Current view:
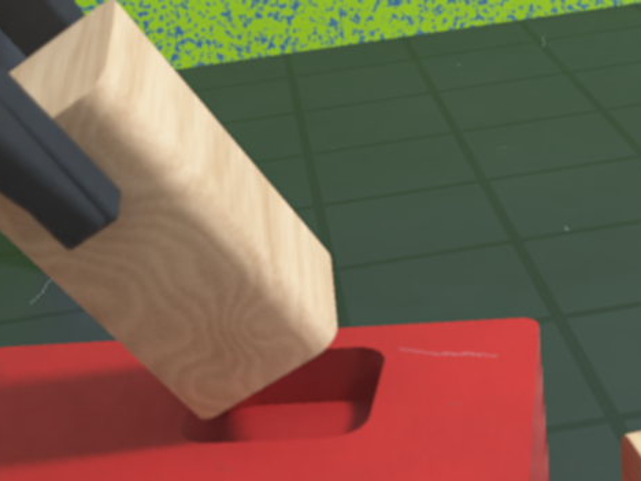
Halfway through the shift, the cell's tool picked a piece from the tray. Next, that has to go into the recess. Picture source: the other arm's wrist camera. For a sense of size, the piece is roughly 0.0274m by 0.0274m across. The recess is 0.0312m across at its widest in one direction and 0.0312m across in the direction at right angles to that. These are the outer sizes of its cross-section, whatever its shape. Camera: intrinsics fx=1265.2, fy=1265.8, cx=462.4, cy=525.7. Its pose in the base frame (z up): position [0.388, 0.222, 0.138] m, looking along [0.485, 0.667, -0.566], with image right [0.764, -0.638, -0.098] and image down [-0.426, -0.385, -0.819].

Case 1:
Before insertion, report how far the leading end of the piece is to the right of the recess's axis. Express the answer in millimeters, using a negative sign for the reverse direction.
-1.5
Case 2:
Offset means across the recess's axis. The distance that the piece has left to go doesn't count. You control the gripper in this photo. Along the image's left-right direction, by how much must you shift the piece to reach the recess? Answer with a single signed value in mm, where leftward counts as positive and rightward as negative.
-1.5 mm
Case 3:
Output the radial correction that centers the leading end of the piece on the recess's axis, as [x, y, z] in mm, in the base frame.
[1.9, 0.4, 0.0]
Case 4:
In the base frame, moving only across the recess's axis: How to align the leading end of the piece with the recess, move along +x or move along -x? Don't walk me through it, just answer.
+x
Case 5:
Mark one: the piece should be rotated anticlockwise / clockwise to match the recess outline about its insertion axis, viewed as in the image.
clockwise
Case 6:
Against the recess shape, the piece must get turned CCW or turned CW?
CW
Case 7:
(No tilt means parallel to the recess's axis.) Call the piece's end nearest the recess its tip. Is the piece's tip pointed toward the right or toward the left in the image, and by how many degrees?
Toward the right, 28°
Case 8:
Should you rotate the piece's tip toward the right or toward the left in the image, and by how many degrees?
Toward the left, 28°
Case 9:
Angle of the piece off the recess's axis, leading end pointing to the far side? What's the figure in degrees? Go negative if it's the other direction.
8
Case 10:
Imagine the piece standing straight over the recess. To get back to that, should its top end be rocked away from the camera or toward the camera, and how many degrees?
Away from the camera, 8 degrees.
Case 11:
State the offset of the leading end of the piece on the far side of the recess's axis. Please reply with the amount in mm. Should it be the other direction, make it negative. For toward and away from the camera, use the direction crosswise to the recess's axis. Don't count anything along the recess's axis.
-1.2
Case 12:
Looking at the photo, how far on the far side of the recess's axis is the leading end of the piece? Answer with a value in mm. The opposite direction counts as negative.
-1.2
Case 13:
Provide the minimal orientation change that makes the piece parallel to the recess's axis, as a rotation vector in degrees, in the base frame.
[7, 28, 0]
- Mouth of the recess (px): [285, 392]
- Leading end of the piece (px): [264, 333]
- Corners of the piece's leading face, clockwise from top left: [199, 324], [329, 243], [338, 342], [196, 427]
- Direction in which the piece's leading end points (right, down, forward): [0.52, 0.56, 0.65]
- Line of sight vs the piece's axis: 62 degrees
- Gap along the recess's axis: 11.9 mm
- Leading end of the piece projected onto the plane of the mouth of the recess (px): [277, 397]
